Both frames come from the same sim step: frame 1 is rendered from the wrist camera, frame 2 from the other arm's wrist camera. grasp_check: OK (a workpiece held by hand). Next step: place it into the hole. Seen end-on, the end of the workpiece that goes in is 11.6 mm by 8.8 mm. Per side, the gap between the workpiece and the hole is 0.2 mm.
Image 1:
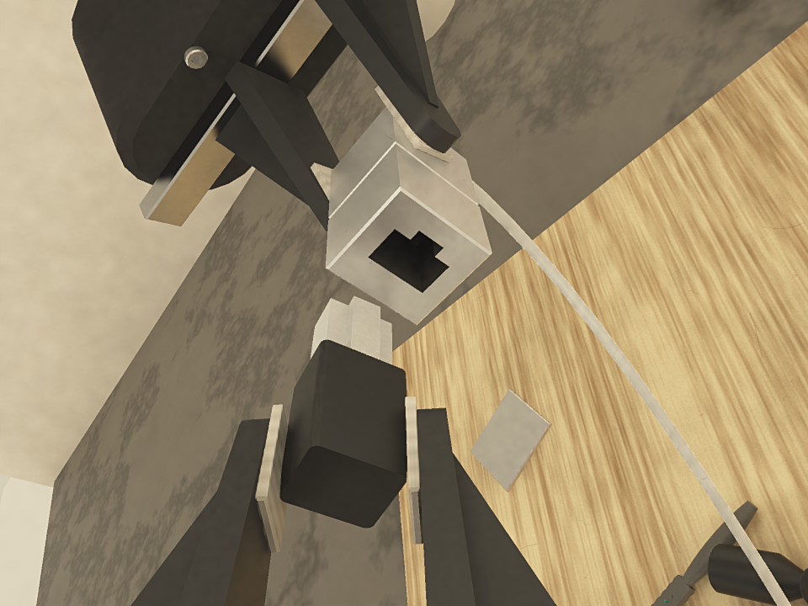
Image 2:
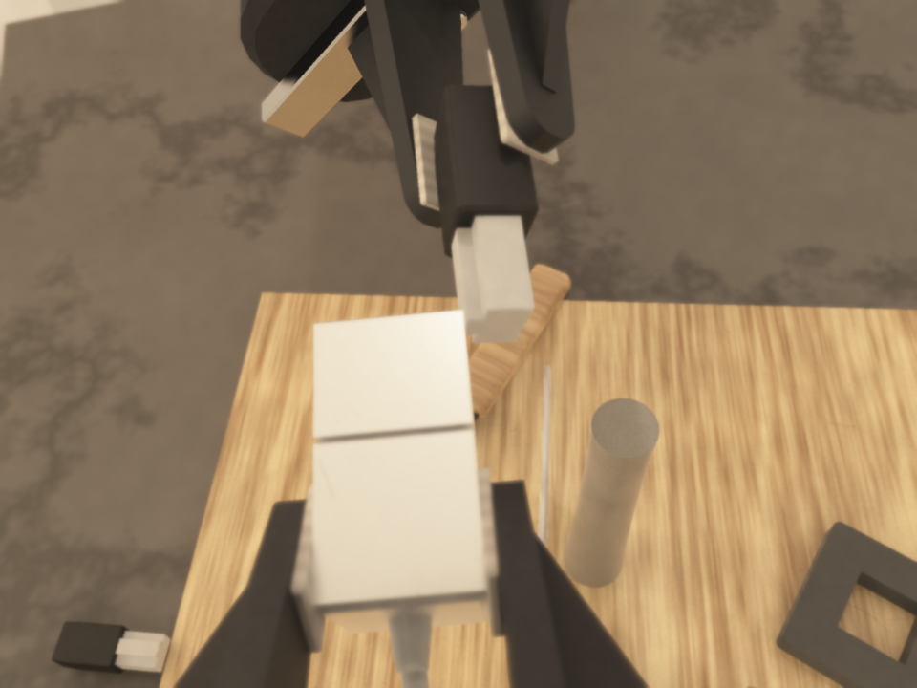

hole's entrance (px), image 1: [409, 262]
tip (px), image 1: [353, 324]
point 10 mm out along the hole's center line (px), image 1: [412, 297]
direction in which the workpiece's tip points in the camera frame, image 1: [-0.02, -0.55, 0.83]
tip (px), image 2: [502, 327]
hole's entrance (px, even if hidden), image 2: [397, 347]
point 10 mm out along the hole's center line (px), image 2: [394, 286]
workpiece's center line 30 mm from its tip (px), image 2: [478, 152]
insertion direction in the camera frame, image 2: [0.07, 0.89, -0.44]
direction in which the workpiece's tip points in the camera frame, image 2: [0.10, 0.92, -0.38]
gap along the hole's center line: 1.7 mm
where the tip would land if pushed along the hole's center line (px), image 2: [503, 337]
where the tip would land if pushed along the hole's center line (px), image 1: [353, 318]

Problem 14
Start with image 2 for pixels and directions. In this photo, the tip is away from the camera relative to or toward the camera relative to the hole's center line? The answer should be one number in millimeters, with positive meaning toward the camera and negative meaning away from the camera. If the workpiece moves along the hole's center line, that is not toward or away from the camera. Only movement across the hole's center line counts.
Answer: 0.6

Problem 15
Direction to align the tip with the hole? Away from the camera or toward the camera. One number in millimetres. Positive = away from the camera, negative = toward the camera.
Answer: 0.6

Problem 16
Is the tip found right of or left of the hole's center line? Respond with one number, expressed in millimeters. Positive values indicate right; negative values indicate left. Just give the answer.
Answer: 15.0

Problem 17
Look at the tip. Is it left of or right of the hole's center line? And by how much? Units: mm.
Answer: right, 15.0 mm

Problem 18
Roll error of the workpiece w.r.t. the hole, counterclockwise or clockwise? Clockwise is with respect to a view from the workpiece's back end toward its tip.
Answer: counterclockwise

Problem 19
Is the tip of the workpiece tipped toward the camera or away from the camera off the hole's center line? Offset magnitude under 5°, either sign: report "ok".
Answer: ok

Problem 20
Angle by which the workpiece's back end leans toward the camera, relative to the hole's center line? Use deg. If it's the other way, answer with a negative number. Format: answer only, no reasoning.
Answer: 4
